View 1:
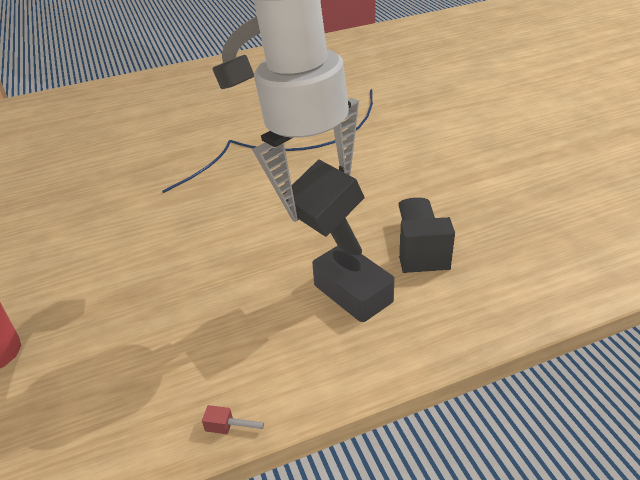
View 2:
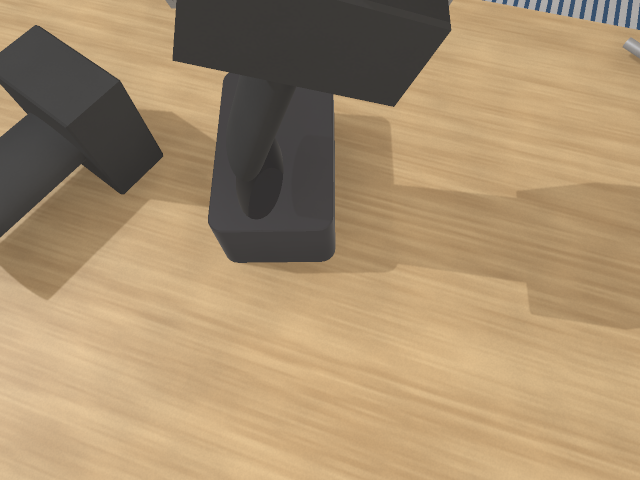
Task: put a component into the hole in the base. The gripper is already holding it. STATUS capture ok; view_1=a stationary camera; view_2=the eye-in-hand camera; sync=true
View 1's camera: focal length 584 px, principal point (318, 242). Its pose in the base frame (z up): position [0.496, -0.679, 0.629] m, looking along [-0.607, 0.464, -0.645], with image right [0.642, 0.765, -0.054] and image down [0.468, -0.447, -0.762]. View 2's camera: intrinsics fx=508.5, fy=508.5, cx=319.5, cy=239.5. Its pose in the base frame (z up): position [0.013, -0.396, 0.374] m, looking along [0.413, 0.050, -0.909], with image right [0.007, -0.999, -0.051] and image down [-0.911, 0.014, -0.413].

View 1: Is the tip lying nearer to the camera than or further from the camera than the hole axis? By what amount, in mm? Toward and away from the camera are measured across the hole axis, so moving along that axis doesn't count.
nearer, 1 mm
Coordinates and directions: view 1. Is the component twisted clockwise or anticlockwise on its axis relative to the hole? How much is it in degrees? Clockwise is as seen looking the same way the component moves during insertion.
0°
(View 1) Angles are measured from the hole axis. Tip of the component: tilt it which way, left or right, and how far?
17° to the left
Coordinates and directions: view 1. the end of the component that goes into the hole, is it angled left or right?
right
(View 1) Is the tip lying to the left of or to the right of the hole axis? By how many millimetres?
right, 3 mm
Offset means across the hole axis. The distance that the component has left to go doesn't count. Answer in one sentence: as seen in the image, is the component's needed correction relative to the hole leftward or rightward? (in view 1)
Its needed correction is leftward.
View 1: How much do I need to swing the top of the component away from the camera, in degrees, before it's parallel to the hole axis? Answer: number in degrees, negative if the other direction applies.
12
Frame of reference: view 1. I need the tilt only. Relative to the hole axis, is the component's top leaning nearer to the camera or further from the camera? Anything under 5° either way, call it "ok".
nearer
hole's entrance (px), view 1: (346, 260)
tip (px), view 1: (348, 245)
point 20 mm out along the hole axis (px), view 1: (346, 247)
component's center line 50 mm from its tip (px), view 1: (333, 217)
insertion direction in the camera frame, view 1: [0.05, 0.76, 0.64]
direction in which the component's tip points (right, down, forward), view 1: [0.35, 0.58, 0.74]
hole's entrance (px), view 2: (259, 173)
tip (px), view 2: (247, 135)
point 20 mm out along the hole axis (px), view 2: (251, 146)
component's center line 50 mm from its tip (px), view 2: (277, 47)
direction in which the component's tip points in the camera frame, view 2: [-0.30, 0.35, 0.89]
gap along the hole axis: 23 mm
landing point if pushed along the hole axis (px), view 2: (257, 168)
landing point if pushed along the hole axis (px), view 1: (349, 261)
